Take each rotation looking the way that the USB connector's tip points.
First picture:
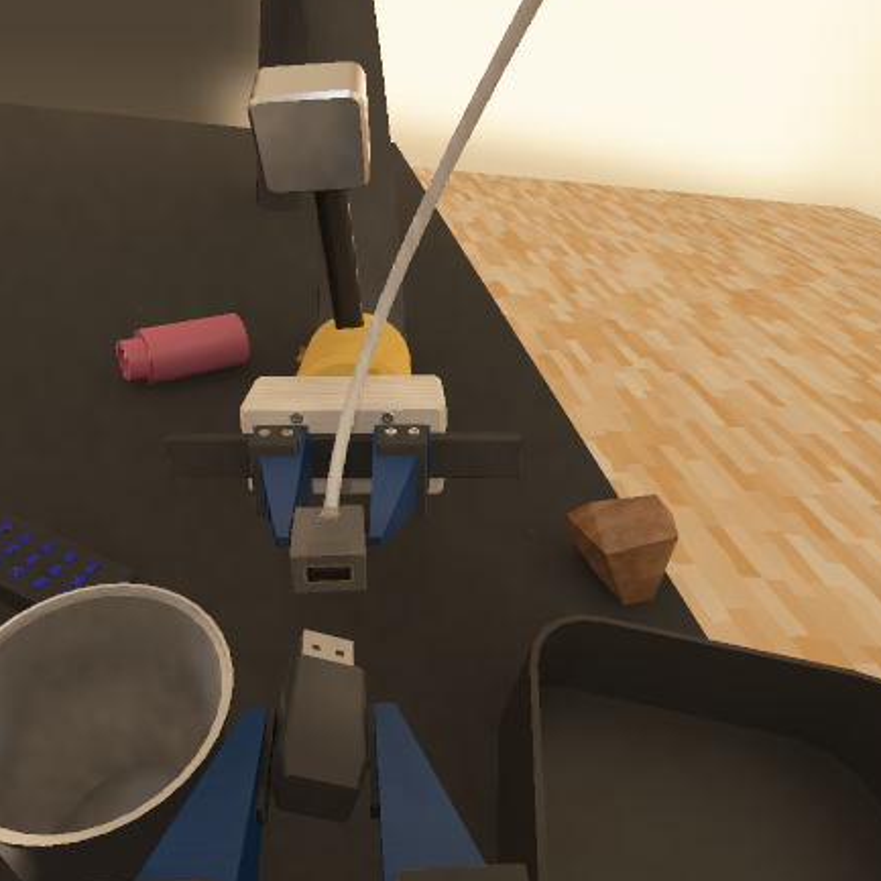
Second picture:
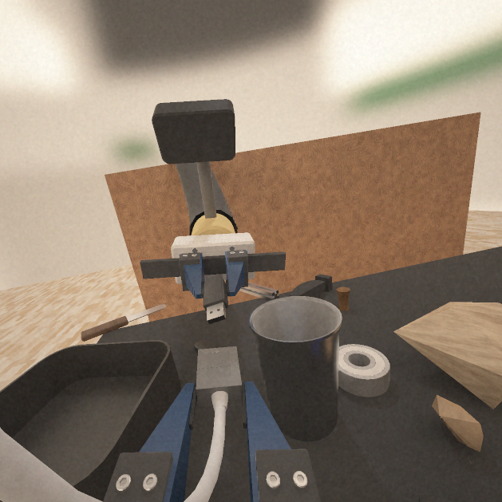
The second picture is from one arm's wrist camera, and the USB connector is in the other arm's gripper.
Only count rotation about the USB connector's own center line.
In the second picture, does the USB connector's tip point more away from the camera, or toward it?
Toward
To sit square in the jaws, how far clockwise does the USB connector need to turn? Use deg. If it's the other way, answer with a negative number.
-19
